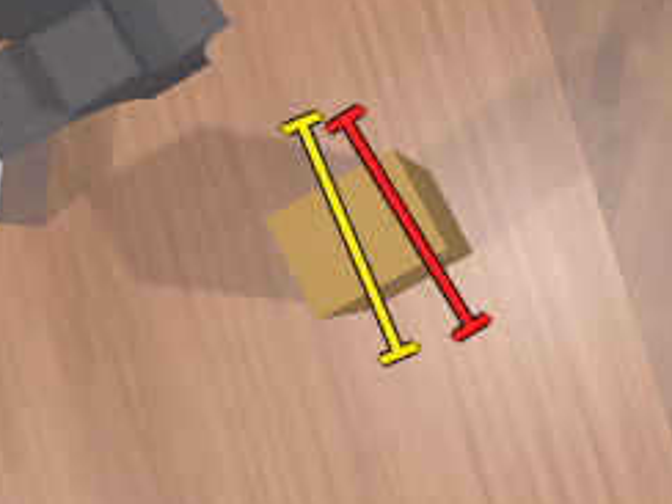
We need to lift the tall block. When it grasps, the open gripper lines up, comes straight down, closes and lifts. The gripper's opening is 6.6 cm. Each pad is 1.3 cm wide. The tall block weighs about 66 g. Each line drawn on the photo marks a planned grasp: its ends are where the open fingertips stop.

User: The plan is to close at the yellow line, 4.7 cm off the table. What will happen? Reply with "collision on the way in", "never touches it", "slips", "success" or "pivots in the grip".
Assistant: success
